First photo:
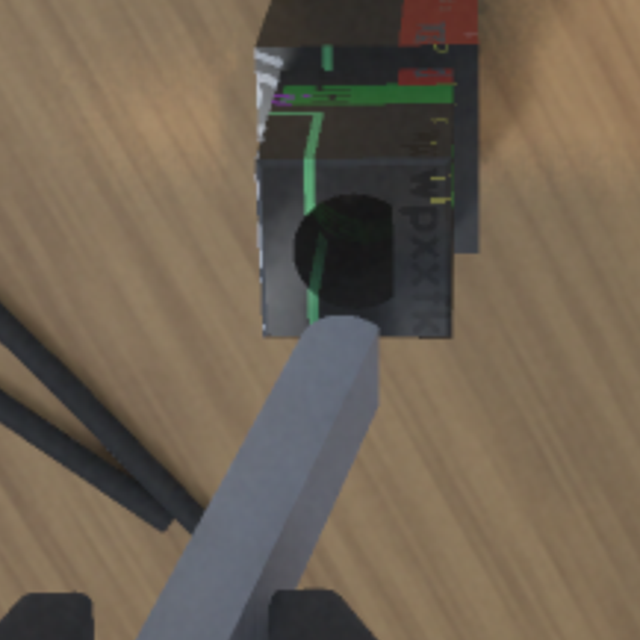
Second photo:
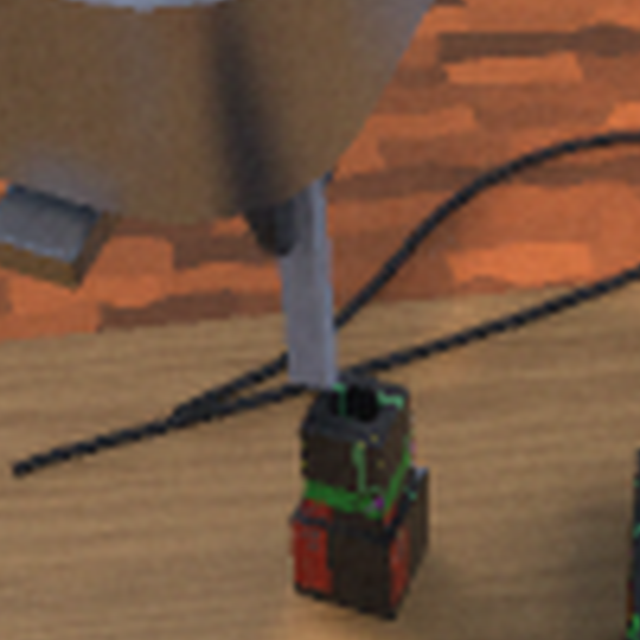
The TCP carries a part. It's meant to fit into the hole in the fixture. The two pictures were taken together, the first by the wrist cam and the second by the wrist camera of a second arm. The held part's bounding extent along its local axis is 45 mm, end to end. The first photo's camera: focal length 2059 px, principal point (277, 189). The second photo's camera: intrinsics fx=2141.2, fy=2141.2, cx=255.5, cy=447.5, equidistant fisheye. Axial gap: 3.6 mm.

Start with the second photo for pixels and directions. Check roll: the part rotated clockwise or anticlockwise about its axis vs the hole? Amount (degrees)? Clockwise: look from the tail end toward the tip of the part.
clockwise, 2.1°
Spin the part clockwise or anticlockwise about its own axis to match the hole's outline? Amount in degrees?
anticlockwise, 2.1°
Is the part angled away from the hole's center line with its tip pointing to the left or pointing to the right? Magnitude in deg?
right, 0.7°
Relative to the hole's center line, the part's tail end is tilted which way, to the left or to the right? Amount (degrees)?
left, 0.7°
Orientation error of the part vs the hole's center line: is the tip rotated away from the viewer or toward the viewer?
toward
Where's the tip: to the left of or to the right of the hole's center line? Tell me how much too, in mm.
left, 6 mm
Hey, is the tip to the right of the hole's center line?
no
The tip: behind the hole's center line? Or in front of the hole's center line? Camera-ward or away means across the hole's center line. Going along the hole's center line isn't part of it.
behind
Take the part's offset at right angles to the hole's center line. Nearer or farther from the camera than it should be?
farther
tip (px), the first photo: (348, 363)
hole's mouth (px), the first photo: (354, 252)
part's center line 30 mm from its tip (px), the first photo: (219, 624)
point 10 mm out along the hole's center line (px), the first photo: (347, 308)
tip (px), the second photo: (313, 377)
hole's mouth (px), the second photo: (354, 406)
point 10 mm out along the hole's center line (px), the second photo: (352, 362)
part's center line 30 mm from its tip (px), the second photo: (299, 212)
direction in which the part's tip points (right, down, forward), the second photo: [0.08, 0.80, 0.59]
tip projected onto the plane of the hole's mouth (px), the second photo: (314, 393)
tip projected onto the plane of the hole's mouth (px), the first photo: (351, 341)
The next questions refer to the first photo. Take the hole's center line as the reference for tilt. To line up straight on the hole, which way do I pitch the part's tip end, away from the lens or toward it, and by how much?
Away from the lens, 7.4°
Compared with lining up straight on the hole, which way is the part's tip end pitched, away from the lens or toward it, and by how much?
Toward the lens, 7.4°
